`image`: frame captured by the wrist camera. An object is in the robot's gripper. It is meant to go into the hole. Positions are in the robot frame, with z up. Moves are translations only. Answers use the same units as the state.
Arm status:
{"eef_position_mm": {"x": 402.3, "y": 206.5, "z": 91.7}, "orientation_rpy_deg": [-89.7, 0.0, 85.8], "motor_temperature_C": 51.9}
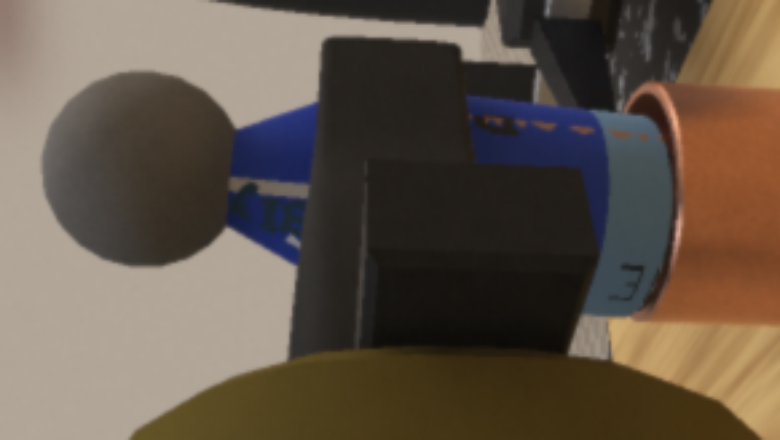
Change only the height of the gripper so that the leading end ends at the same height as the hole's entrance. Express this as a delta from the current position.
{"x": 0.0, "y": 0.0, "z": -1.4}
